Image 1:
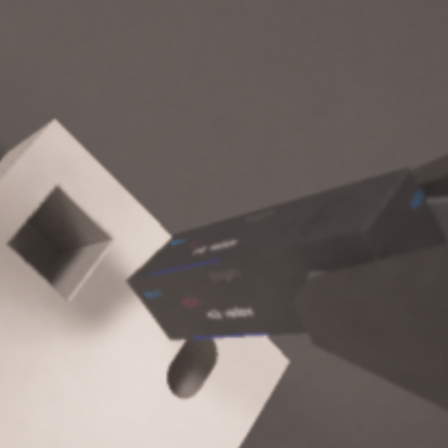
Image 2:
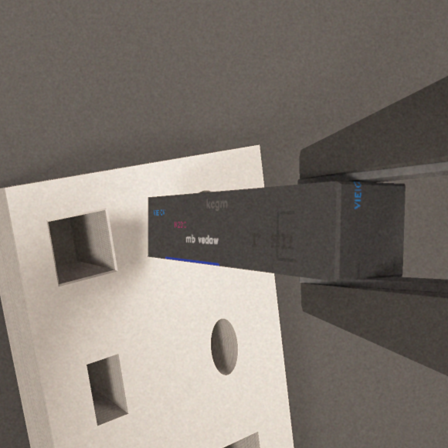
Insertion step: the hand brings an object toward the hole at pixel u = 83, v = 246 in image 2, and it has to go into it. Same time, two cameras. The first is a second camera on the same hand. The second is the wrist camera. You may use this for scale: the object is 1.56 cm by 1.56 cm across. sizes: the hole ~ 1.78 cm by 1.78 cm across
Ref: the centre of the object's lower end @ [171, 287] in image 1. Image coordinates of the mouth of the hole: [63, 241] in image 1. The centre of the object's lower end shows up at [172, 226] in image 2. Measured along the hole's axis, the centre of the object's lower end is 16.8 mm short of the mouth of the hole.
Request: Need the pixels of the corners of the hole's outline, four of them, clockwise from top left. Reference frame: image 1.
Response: [58, 184], [114, 239], [68, 299], [9, 244]

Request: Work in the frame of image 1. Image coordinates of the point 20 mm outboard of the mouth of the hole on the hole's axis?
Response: [106, 228]

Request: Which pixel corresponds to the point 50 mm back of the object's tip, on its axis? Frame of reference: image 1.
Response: [355, 254]

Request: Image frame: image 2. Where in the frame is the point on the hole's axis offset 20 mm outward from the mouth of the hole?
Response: [115, 252]

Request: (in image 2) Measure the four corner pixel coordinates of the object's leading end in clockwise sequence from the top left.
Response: [148, 199], [195, 199], [195, 253], [148, 254]

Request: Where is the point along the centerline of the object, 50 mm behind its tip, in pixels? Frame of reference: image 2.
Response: [319, 229]

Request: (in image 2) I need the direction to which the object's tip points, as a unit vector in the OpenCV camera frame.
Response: [-0.41, -0.05, 0.91]

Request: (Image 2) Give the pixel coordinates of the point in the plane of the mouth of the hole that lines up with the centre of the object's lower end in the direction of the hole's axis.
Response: [141, 225]

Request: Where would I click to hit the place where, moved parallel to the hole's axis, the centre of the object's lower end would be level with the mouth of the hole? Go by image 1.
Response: [130, 291]

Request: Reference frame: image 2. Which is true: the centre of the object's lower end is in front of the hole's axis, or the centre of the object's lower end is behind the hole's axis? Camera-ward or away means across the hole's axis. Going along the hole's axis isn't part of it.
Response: behind

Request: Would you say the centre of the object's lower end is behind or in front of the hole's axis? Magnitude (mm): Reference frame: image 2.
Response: behind, 18 mm

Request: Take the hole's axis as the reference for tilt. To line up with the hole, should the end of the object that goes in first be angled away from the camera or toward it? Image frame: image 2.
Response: toward

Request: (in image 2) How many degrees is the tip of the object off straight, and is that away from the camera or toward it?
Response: 2°, away from the camera

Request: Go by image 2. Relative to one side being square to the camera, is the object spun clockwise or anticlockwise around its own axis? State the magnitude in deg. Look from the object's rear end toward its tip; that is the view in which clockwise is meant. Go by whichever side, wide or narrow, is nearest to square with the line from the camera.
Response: anticlockwise, 2 deg

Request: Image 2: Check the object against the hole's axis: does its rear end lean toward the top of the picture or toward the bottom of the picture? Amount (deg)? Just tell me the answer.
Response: up, 1 deg

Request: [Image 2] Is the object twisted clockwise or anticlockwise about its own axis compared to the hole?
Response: clockwise
